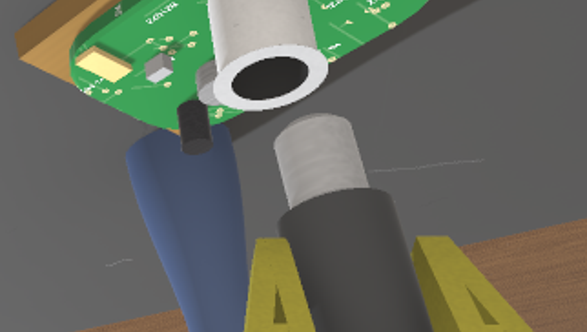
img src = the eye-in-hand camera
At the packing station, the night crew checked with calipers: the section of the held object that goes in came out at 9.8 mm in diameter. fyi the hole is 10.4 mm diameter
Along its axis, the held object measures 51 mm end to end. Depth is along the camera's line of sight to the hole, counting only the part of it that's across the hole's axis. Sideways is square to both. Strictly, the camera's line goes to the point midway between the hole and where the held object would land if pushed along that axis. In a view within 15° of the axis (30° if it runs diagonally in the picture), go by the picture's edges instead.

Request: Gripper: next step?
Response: Swing the held object's rear end 3.5° left, pivoting on its tip. Shift the held object 4 mm left and 1 mm away from the camera. Then push it straight in.
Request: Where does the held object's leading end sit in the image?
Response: [309, 127]
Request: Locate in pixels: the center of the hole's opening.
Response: [269, 78]
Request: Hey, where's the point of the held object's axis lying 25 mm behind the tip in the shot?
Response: [354, 291]
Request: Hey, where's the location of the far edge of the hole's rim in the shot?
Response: [273, 98]
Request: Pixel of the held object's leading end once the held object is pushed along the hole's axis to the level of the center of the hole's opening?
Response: [298, 66]
